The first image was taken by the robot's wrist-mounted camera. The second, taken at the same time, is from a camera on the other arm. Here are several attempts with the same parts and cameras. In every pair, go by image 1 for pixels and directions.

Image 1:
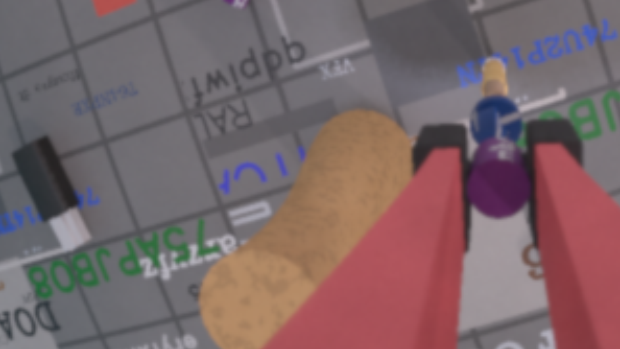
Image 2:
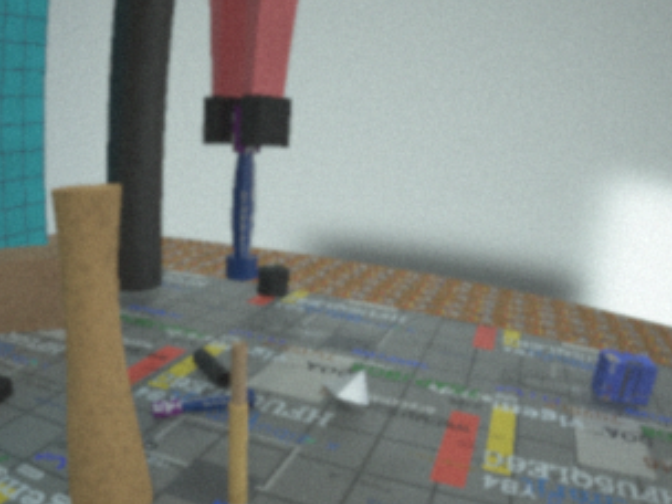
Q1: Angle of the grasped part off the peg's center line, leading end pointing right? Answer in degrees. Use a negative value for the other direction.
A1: 0
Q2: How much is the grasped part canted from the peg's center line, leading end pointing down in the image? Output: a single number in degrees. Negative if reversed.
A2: 0
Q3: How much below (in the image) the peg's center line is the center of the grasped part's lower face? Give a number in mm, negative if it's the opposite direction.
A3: 0.0
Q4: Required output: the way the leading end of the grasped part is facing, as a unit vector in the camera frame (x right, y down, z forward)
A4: [0.02, -0.12, 0.99]
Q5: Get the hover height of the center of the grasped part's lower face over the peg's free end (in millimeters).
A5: 26.8 mm

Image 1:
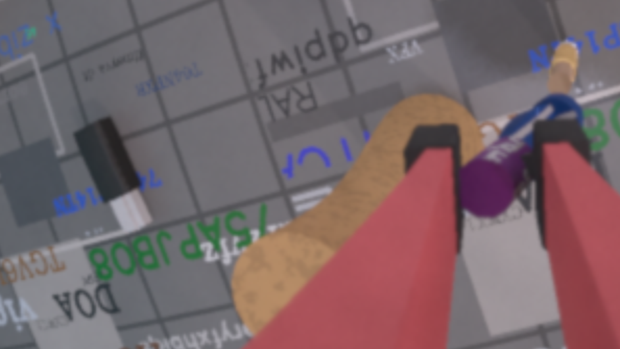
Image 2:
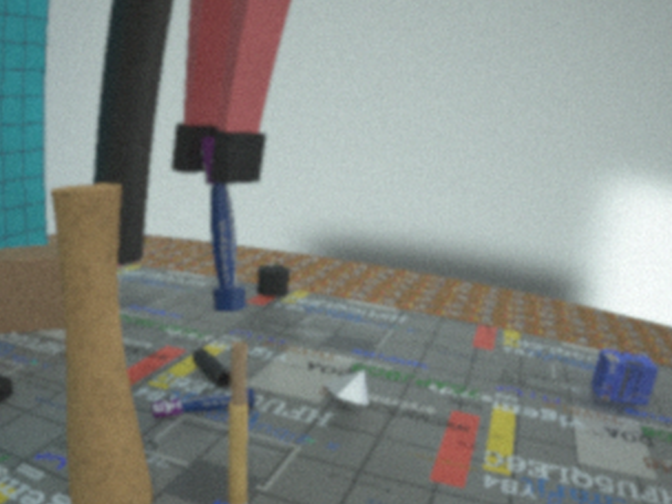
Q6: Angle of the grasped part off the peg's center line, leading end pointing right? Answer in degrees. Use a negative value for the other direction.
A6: 9
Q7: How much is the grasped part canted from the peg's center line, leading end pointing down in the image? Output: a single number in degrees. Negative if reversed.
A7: 0
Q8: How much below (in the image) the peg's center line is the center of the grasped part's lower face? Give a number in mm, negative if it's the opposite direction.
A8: 5.7
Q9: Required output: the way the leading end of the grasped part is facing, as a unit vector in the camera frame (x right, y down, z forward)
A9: [0.29, -0.13, 0.95]
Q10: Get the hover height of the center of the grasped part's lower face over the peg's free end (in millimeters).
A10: 15.9 mm

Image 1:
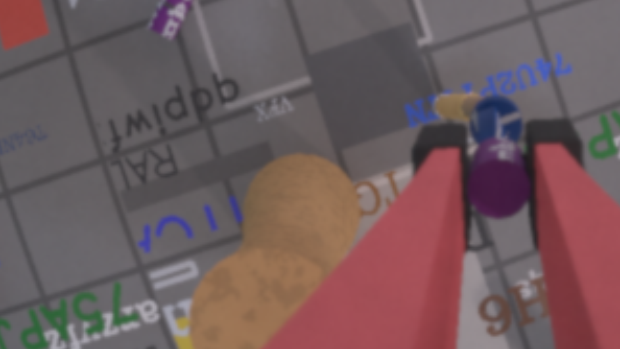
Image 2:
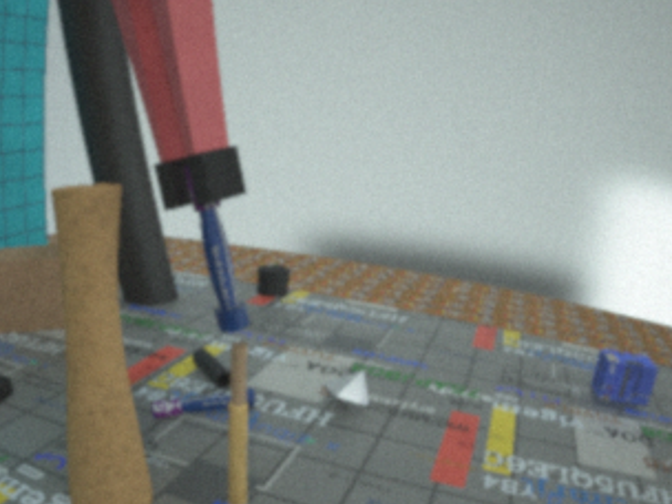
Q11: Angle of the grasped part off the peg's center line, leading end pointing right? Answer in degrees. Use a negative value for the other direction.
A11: 11
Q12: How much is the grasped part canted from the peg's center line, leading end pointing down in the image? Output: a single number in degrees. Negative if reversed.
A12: -9
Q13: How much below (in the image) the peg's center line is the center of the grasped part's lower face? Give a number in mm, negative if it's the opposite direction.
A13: 2.7
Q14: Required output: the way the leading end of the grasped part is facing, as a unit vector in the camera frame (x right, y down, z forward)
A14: [0.02, -0.12, 0.99]
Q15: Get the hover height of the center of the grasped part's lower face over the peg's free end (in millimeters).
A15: 7.5 mm

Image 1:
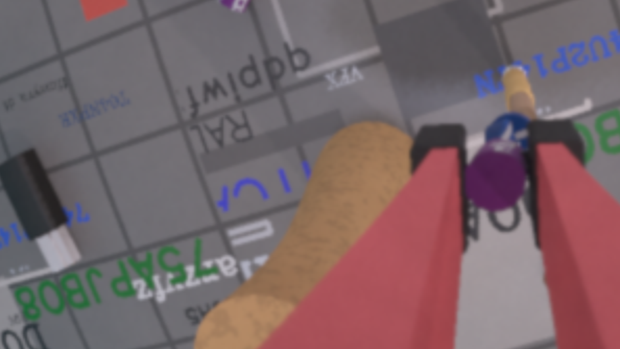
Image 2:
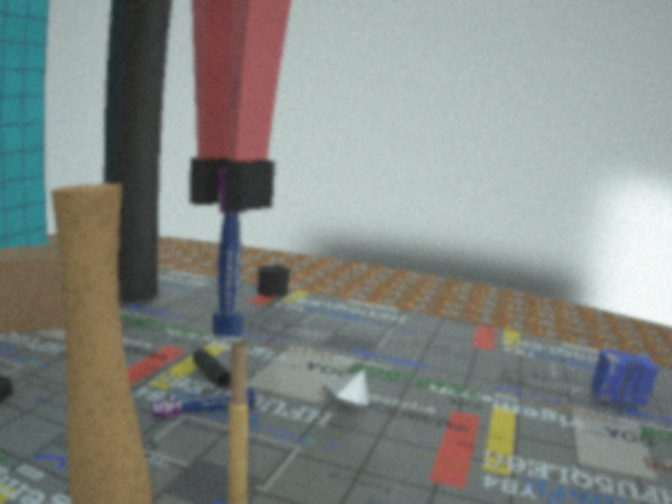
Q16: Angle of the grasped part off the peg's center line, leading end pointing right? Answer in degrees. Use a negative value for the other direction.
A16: 4
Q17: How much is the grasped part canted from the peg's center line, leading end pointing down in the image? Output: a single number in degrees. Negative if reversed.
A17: 5
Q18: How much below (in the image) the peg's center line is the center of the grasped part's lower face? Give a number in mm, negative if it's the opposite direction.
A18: 3.6
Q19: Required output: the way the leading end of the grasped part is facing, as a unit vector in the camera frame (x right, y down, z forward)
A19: [0.10, -0.04, 0.99]
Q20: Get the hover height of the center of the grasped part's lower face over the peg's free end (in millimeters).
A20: 4.4 mm

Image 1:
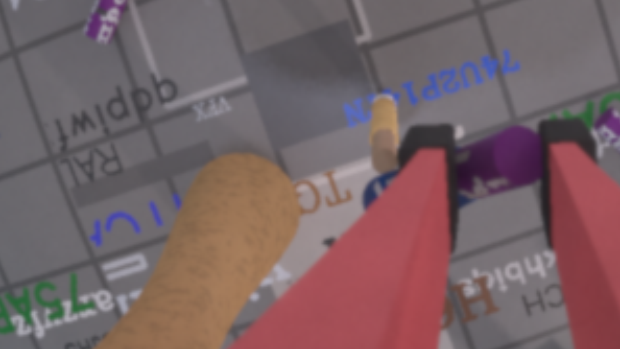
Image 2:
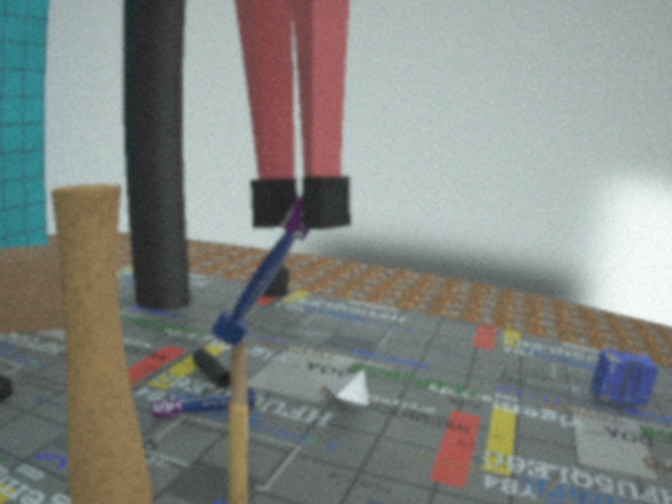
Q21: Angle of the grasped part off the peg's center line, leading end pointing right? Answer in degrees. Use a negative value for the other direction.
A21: -20
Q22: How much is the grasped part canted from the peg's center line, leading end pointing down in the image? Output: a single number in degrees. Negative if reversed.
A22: 21
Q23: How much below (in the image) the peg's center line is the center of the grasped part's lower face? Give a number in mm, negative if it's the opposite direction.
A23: 8.1
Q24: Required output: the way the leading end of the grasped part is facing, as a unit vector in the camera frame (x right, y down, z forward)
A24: [-0.44, 0.25, 0.86]
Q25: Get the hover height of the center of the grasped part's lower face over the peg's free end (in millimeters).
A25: 5.0 mm
